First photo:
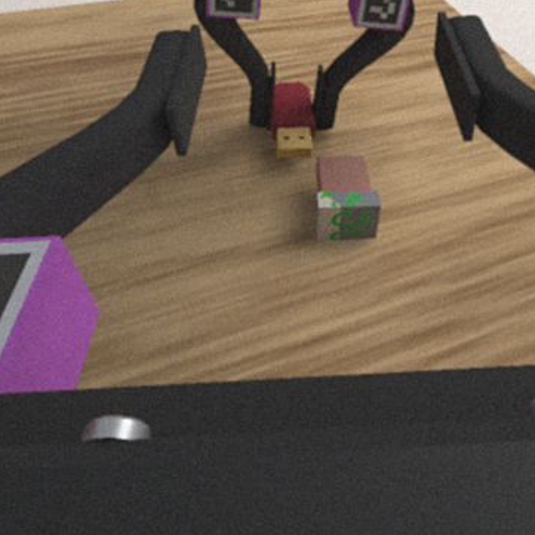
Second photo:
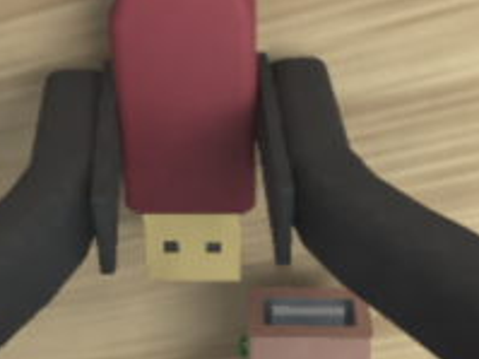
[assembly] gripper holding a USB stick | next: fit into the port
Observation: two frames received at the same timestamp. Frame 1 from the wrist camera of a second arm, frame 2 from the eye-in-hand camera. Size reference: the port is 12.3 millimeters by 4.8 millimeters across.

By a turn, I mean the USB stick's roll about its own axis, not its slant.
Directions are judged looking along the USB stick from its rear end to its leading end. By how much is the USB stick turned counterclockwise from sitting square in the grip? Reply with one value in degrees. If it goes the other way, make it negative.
-5.0

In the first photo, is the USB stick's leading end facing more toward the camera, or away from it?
toward

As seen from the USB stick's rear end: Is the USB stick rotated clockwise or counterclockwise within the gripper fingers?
clockwise
